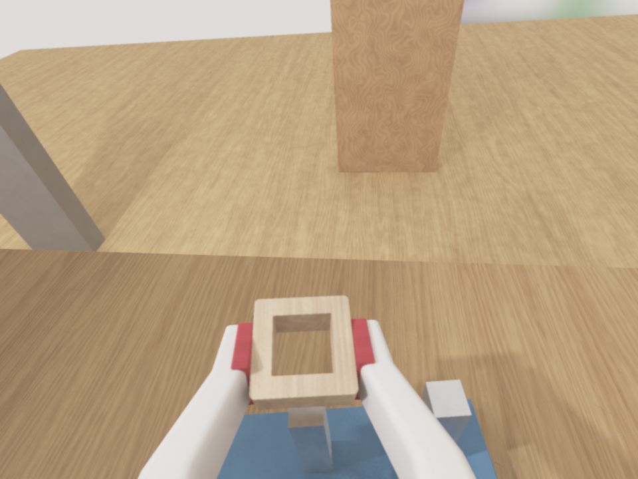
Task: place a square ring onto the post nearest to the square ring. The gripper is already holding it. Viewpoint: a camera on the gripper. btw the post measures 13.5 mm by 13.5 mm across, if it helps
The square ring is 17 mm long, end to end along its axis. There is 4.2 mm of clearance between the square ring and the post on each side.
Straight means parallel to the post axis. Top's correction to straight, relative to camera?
12° away from the camera.
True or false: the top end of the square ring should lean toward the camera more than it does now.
False
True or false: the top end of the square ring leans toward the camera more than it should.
True
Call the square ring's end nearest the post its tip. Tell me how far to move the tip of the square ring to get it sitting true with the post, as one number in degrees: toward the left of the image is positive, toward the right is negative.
-2°
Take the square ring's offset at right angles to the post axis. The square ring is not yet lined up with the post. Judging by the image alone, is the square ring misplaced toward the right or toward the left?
Toward the right
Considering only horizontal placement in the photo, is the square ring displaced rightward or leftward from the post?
It's displaced rightward.
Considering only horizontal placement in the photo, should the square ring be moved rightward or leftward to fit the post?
It should be moved leftward.
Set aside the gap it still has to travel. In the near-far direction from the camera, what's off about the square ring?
It's too far from the camera.
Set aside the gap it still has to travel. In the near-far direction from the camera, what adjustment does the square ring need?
Move it nearer the camera.
